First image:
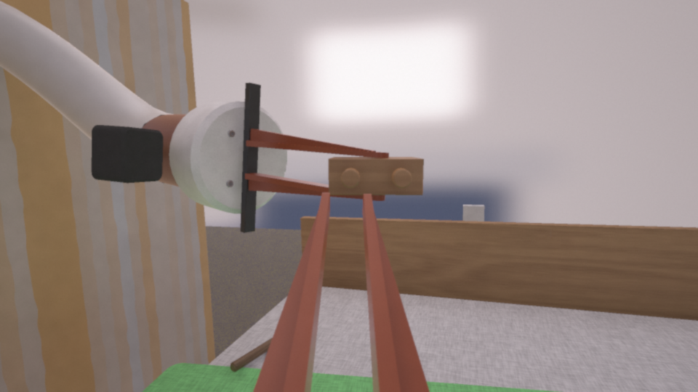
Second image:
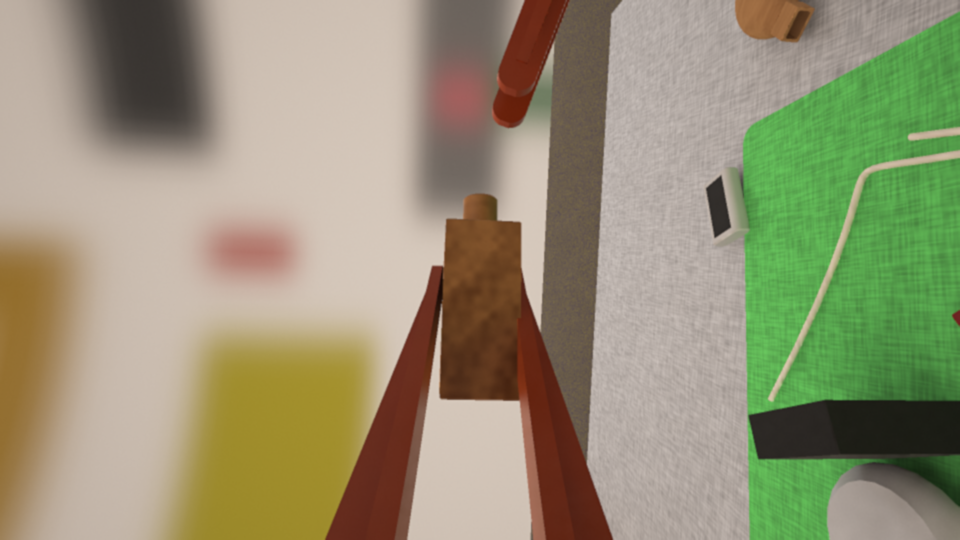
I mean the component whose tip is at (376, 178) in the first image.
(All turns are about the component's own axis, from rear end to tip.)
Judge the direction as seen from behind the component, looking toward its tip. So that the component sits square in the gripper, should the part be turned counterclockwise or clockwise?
Counterclockwise
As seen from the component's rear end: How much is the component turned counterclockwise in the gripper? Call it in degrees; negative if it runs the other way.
-4.2
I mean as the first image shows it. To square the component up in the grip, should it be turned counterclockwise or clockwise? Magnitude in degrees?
4.2° clockwise
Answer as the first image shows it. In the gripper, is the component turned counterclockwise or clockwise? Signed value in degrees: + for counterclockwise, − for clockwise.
4.2
